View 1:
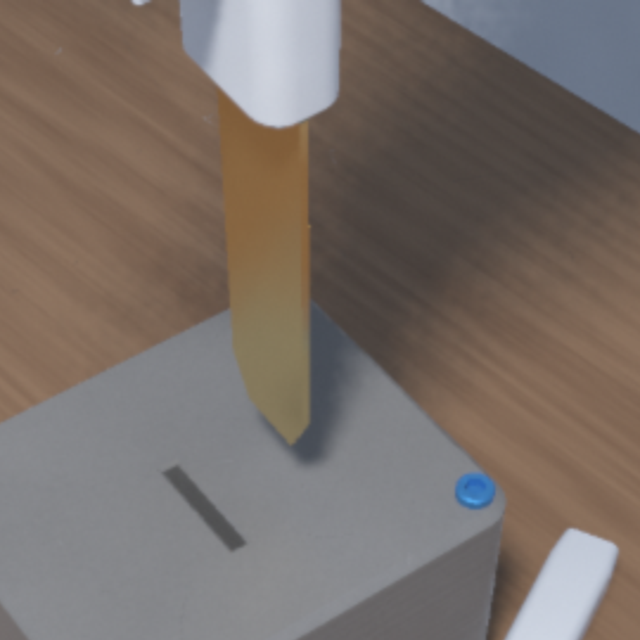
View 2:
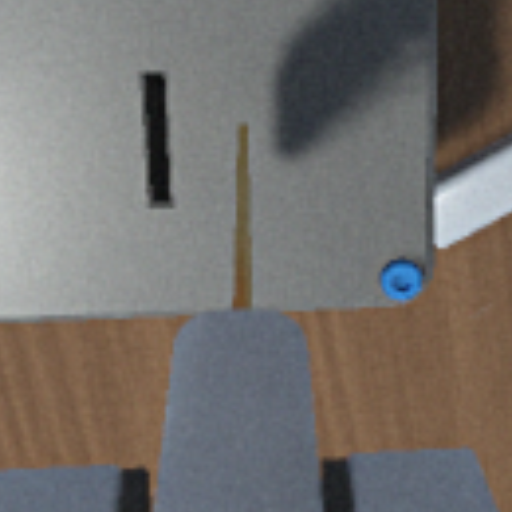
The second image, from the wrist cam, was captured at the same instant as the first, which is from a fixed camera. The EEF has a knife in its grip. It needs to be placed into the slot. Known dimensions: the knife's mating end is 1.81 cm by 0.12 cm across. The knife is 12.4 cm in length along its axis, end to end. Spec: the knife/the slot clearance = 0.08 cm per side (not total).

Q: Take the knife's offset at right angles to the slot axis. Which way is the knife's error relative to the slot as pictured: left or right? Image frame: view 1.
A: Right

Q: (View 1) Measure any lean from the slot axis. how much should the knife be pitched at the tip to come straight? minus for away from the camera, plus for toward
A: +3°

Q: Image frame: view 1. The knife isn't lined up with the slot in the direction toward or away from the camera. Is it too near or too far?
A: Too far
